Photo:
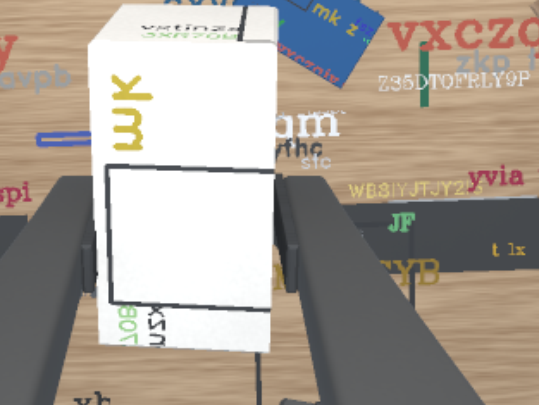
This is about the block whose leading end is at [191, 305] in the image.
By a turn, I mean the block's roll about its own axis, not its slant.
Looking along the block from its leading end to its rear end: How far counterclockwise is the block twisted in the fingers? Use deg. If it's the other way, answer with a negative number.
4.9
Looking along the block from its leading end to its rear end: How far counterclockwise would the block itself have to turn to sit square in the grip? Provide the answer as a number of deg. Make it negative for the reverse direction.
-4.9
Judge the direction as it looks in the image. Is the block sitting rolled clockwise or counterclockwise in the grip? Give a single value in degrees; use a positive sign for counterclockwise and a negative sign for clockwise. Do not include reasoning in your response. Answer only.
-4.9
